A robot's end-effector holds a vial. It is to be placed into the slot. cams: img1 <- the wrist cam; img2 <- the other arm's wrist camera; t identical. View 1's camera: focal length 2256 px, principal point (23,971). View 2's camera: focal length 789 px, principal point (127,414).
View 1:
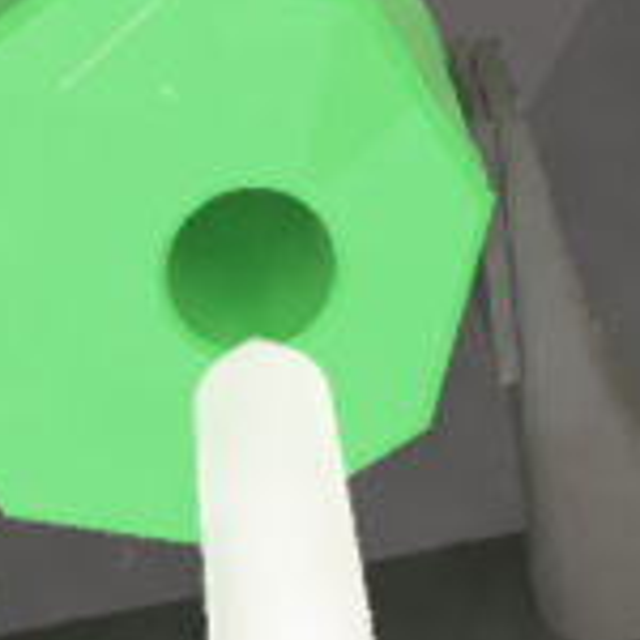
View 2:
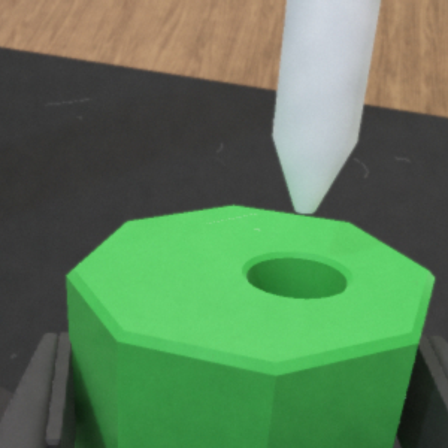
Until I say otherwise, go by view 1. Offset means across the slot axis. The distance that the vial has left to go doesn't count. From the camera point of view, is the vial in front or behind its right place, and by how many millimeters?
Behind, 2 mm
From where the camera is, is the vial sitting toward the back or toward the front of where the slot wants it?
back
